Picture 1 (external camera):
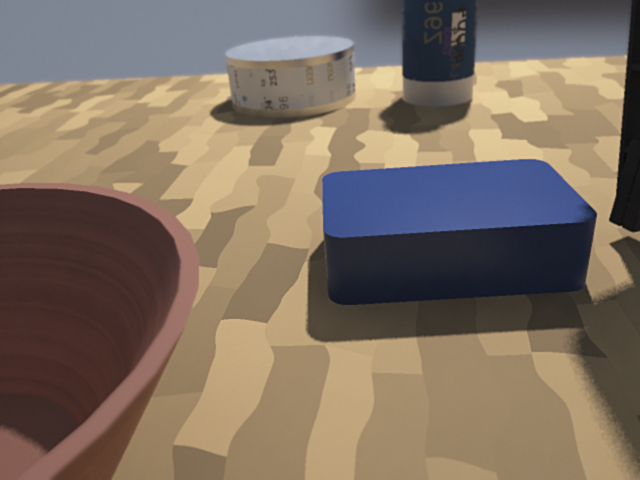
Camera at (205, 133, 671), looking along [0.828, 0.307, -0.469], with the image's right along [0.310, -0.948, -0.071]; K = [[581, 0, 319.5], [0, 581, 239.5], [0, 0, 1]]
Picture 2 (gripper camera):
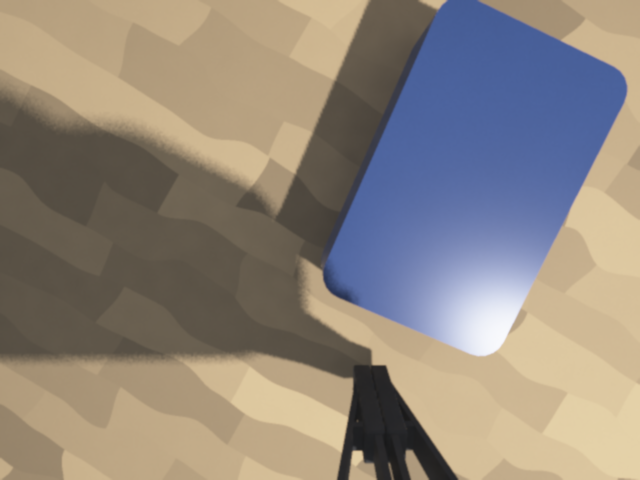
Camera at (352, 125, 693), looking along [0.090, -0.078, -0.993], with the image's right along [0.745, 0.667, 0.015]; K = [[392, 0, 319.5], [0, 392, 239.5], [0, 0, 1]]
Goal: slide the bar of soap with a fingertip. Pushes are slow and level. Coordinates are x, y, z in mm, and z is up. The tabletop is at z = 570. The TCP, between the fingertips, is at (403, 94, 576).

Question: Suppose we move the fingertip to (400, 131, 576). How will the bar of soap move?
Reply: It slides, and turns counterclockwise by about 10° (seen from above).
